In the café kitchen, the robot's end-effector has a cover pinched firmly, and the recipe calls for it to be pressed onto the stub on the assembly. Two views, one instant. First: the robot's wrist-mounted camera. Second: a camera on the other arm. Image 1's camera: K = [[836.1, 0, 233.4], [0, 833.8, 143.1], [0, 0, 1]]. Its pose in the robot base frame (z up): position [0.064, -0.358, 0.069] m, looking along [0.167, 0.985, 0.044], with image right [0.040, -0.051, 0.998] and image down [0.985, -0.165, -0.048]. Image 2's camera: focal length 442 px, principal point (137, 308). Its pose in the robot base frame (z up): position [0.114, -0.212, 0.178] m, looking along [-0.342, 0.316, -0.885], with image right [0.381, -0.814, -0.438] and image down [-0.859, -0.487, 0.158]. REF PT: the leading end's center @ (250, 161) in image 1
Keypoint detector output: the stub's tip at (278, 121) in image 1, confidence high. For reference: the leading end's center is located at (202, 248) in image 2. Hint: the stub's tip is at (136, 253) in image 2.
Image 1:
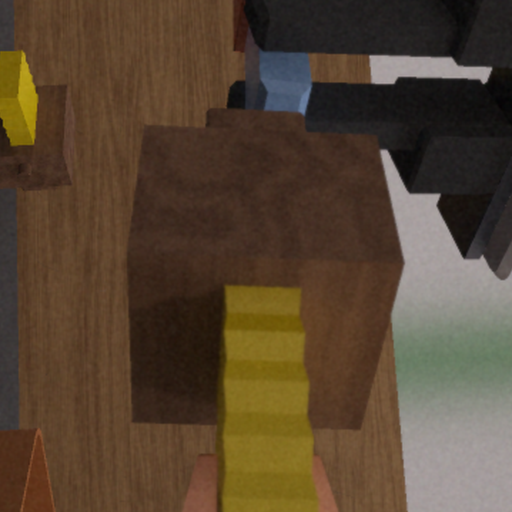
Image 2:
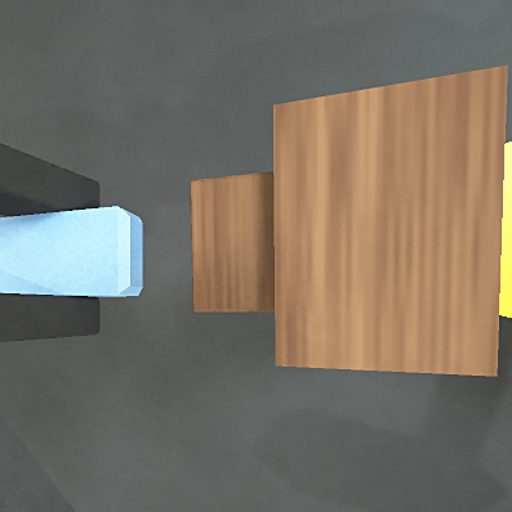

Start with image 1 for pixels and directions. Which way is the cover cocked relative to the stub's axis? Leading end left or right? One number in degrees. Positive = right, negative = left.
0

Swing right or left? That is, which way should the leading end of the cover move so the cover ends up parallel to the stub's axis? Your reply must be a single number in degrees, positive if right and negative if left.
0

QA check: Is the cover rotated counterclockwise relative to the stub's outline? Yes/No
Yes

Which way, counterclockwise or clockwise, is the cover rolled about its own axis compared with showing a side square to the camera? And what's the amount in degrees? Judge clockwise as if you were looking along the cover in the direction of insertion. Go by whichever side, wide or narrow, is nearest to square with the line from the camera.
5° clockwise
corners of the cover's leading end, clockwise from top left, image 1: (206, 106), (304, 111), (291, 210), (201, 207)
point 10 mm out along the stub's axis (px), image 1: (280, 149)
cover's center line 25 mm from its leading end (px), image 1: (253, 247)
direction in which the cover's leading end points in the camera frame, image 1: [0.00, -0.62, 0.78]
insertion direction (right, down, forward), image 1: [0.00, -0.62, 0.78]
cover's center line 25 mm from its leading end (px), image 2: (322, 241)
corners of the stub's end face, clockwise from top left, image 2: (130, 216), (142, 222), (142, 287), (130, 285)
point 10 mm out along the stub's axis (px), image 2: (179, 250)
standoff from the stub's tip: 14 mm
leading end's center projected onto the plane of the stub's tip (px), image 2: (146, 251)
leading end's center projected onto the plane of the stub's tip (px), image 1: (250, 122)
